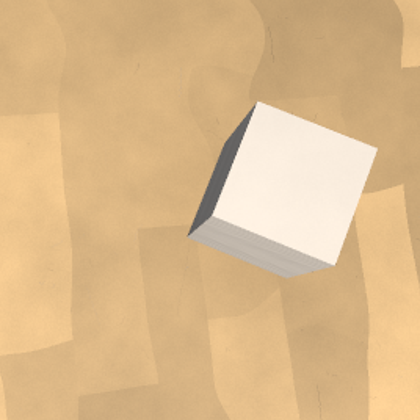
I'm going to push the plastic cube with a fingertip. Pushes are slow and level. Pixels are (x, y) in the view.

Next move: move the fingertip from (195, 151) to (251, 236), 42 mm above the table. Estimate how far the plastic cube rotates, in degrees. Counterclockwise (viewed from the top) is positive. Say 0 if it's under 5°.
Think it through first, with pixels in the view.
In the view, it goes mostly down.
The center of mass is at (273, 197). Projected to the push's height, it's at (287, 187).
The push's line passes left of the center of mass.
Pushing down, left of the center of mass, turns it counterclockwise.
Answer: 33
